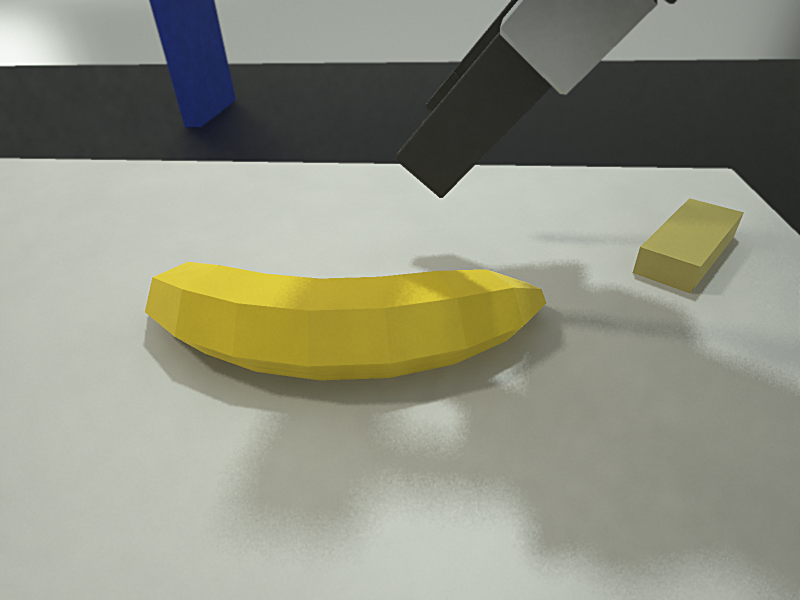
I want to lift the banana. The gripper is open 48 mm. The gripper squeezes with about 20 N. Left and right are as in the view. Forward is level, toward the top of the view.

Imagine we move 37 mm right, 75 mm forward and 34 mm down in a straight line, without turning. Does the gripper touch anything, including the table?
No.
